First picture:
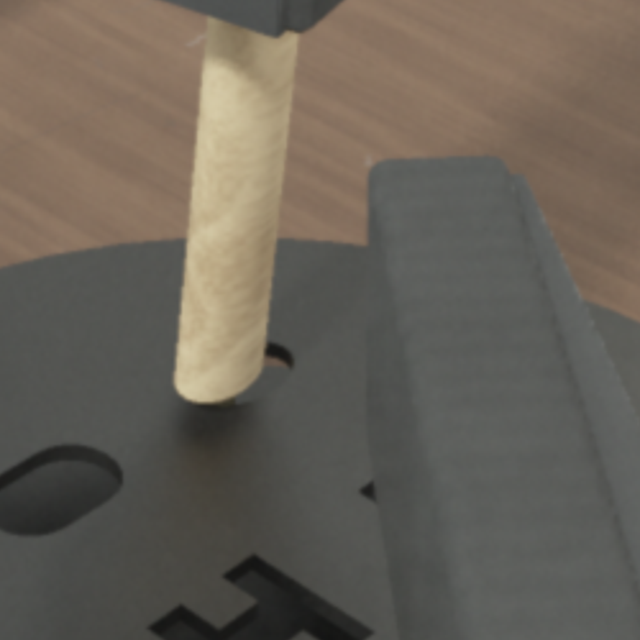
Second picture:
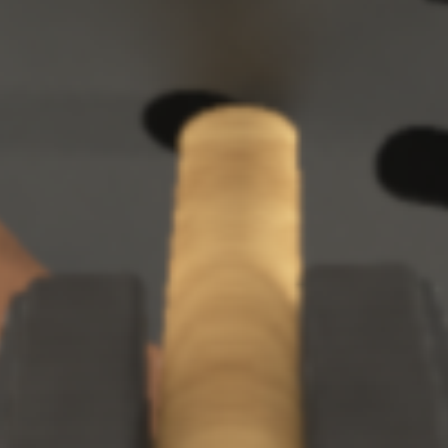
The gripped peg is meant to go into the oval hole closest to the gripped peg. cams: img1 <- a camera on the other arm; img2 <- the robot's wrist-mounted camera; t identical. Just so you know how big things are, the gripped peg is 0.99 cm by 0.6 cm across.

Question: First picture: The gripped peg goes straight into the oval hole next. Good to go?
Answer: No. Turn the gripped peg 14 deg clockwise, as seen from its rear end. Shift the gripped peg 2 mm right and 3 mm away from the camera. Then push it straight in.
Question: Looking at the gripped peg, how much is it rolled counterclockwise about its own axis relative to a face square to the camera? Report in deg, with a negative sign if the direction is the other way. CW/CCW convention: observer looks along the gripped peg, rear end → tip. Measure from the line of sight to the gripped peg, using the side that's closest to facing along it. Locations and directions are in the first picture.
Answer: -25
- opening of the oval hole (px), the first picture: (241, 372)
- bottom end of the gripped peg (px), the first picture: (219, 369)
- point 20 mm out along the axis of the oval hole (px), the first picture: (256, 163)
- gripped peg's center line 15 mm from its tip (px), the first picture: (235, 210)
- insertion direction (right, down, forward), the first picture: [-0.04, 0.89, 0.45]
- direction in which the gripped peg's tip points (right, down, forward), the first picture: [-0.06, 0.90, 0.44]
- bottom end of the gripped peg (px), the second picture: (238, 138)
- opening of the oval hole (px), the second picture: (201, 125)
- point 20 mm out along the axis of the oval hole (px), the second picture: (201, 240)
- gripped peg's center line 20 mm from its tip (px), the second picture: (235, 254)
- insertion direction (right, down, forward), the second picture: [0.01, -0.46, 0.89]
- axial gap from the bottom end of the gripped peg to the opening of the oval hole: 2 mm
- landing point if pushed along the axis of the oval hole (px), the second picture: (238, 128)
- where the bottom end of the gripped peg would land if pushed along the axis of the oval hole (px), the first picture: (217, 390)
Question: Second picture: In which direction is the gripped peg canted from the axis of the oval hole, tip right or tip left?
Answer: right
